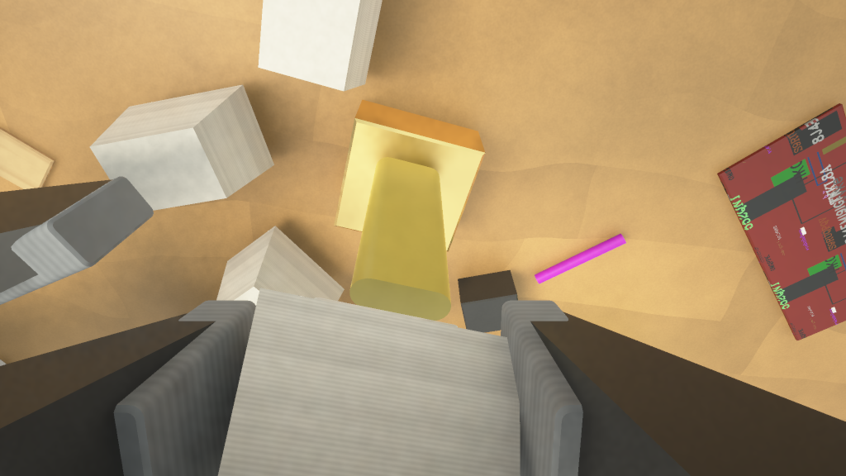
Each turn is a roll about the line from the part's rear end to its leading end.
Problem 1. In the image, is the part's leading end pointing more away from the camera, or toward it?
Away
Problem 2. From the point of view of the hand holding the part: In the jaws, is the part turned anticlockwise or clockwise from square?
Clockwise
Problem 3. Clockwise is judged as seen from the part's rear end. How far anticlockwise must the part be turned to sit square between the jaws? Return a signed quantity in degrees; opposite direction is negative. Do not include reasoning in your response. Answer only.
15
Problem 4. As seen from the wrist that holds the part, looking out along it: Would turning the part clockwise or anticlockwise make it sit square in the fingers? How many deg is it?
Anticlockwise, 15°
